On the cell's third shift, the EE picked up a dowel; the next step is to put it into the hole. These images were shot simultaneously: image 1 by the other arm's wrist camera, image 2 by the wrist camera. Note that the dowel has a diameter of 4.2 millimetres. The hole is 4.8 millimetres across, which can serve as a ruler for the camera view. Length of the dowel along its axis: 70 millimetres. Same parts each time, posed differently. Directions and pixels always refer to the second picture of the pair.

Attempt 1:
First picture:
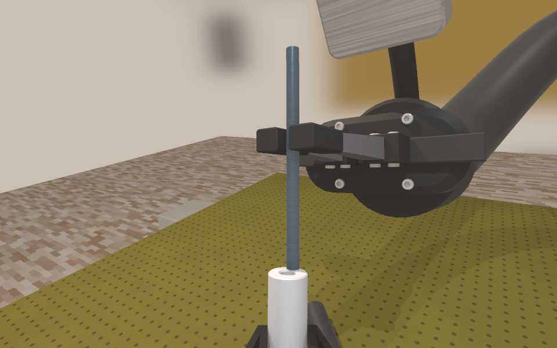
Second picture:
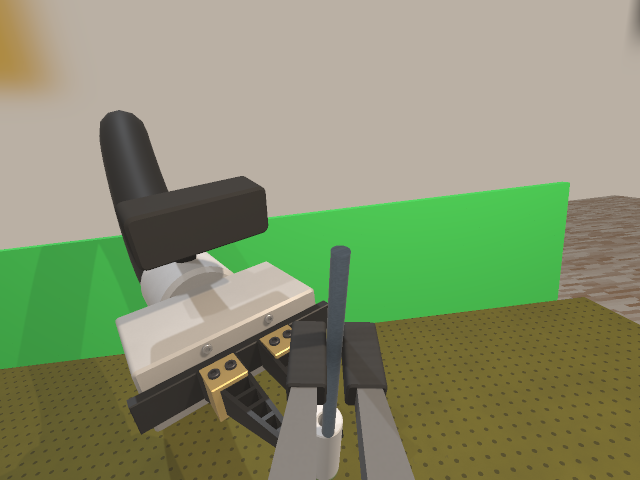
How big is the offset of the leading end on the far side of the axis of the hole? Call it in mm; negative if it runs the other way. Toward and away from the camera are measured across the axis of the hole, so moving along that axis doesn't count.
-4.0
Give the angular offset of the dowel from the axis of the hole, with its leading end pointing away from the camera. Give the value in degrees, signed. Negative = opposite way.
0
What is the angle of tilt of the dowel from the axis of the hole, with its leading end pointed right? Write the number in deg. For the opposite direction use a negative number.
-1
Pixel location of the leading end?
(328, 431)
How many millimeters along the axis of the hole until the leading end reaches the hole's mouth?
0.2 mm

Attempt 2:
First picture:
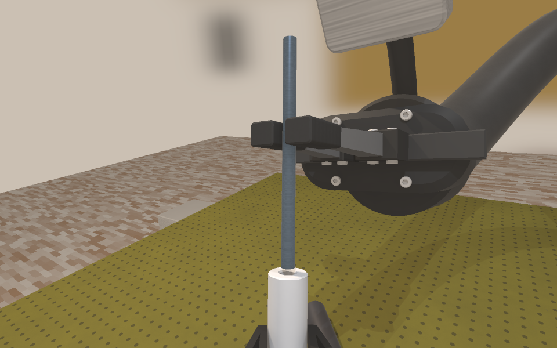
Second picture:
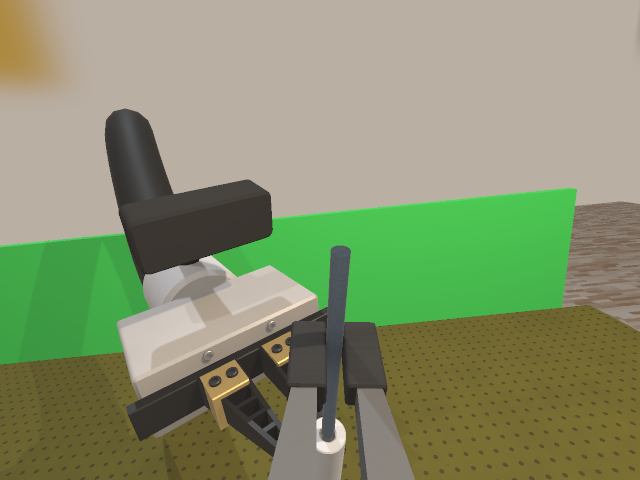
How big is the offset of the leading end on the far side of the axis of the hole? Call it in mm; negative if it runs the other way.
0.0
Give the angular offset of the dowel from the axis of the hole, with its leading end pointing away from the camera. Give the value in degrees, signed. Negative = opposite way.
0
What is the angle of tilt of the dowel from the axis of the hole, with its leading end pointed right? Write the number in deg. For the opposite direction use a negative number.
0
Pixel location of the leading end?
(328, 431)
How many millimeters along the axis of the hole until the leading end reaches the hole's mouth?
1.5 mm

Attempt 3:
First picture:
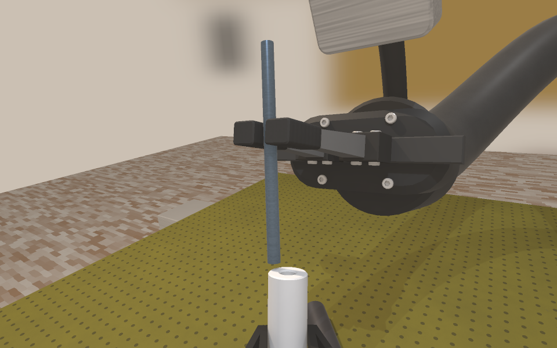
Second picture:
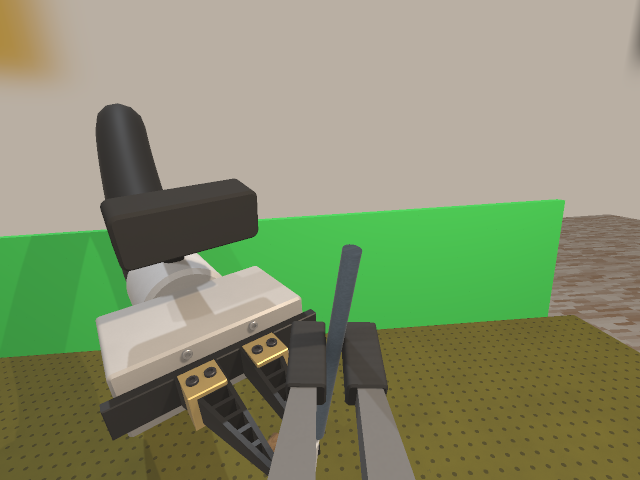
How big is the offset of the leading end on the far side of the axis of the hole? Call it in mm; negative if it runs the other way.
0.4
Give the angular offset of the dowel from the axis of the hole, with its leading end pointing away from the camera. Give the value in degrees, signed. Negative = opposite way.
-1
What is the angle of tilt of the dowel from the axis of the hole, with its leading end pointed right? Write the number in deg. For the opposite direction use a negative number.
-2
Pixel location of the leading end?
(317, 433)
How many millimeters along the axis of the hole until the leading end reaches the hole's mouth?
2.1 mm

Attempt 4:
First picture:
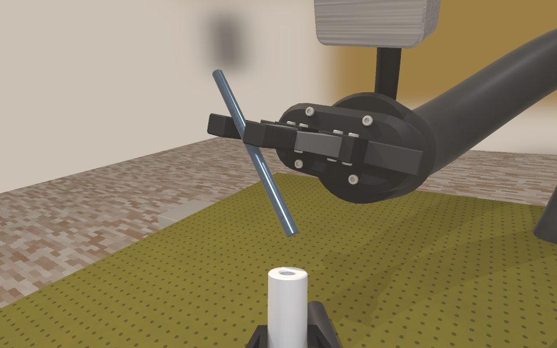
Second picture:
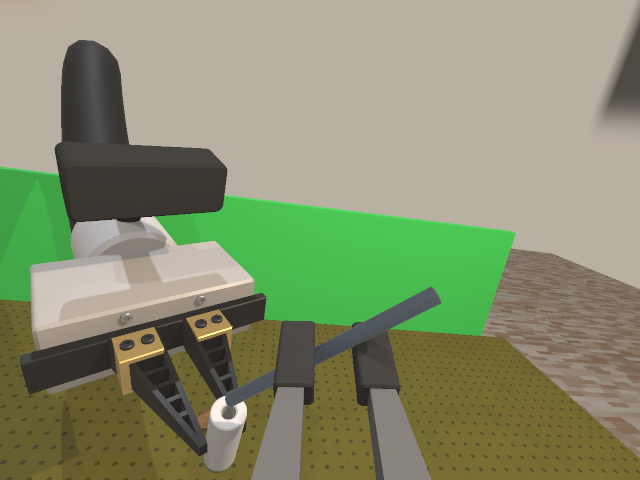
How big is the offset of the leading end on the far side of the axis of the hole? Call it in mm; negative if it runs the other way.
-2.3
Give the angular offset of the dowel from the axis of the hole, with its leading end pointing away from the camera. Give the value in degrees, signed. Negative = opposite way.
4
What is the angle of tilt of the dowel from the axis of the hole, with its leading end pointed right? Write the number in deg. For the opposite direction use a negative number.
-33
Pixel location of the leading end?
(230, 399)
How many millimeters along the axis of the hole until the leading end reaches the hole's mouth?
11.2 mm

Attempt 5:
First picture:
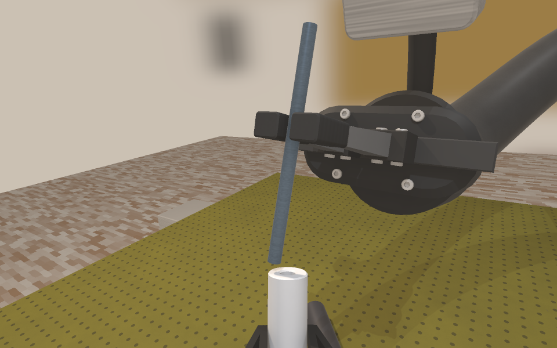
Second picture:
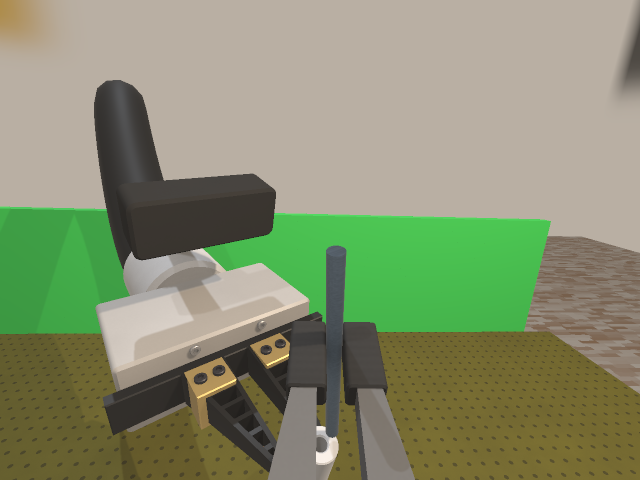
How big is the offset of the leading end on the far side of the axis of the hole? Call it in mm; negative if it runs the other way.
3.6
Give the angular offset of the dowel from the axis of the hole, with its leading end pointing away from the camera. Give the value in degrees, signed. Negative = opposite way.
3
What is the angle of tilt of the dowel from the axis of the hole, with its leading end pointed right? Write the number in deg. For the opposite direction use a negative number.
9
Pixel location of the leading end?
(332, 431)
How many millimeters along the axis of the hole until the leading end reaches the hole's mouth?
3.3 mm

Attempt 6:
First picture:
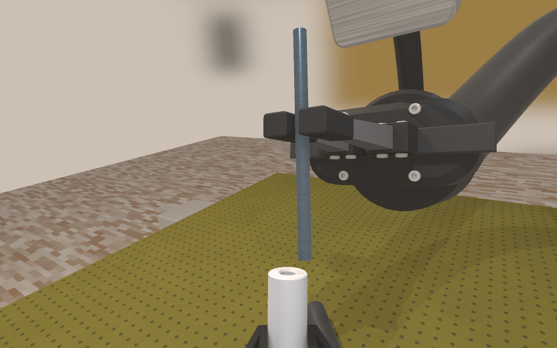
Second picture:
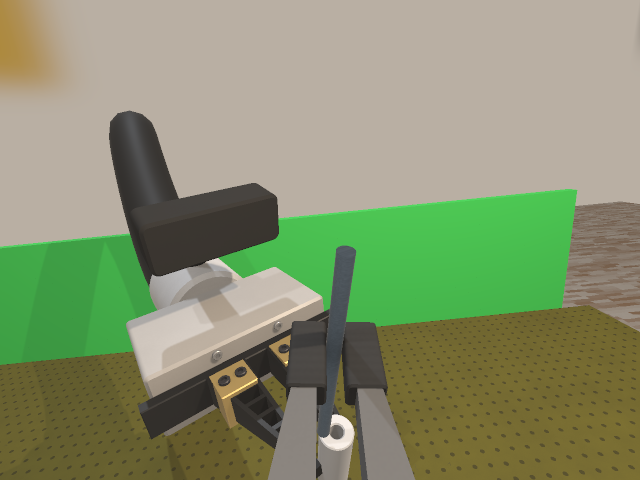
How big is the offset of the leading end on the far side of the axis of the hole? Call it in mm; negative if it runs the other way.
-2.8
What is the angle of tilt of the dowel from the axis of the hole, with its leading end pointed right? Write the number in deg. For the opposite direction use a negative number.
-2
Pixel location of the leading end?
(323, 431)
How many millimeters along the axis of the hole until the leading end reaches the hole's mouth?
4.3 mm
